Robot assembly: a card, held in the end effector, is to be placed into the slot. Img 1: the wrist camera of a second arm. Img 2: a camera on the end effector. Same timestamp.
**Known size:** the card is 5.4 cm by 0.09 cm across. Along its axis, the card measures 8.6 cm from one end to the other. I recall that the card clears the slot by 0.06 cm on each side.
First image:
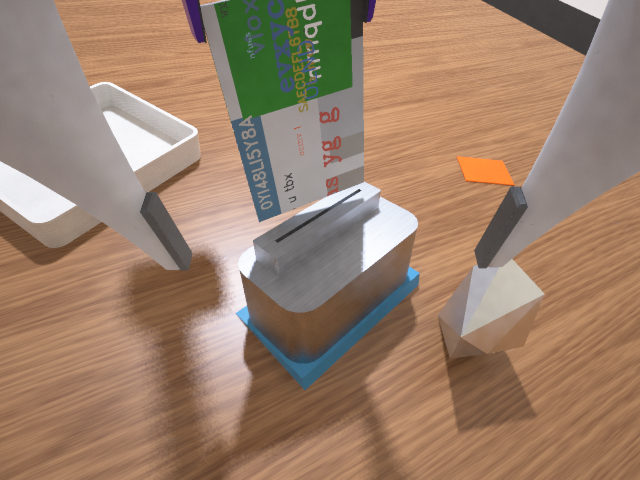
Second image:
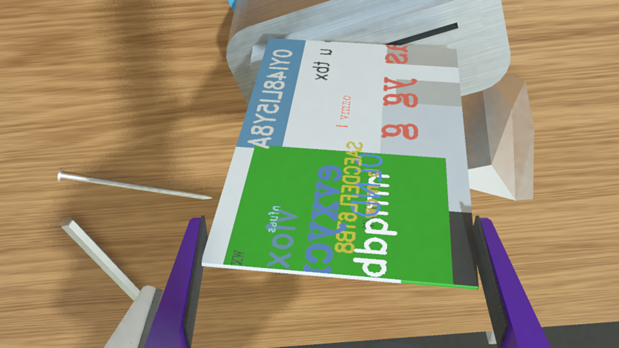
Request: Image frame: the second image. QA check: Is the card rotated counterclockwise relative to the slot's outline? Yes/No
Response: No
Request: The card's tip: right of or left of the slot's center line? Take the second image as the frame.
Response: Left
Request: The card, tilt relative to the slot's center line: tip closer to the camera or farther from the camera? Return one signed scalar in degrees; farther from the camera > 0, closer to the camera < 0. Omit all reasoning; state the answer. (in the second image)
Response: -1
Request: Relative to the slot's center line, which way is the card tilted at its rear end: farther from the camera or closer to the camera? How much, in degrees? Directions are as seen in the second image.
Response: Farther, 1°
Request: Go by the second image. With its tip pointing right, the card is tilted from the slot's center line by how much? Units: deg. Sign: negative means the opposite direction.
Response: 6
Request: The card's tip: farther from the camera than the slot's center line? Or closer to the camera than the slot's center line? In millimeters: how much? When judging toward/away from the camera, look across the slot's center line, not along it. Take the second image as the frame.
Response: Closer, 5.3 mm
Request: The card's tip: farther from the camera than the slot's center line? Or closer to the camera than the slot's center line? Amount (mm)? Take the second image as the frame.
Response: Closer, 5.3 mm
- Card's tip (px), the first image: (313, 201)
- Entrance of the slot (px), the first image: (321, 213)
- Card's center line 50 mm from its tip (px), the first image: (299, 99)
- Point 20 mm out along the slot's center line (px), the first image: (321, 176)
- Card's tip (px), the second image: (361, 44)
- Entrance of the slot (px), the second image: (366, 52)
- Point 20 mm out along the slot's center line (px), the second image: (370, 89)
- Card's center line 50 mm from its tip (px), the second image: (349, 156)
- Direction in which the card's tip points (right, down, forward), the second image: [0.11, -0.67, 0.74]
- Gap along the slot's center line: 4.2 mm
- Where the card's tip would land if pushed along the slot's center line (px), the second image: (360, 37)
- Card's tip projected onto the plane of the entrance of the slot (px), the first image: (313, 208)
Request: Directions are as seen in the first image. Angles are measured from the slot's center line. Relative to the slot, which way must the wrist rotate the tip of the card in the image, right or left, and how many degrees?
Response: Left, 5 degrees
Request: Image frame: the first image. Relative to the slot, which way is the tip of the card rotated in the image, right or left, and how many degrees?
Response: Right, 5 degrees
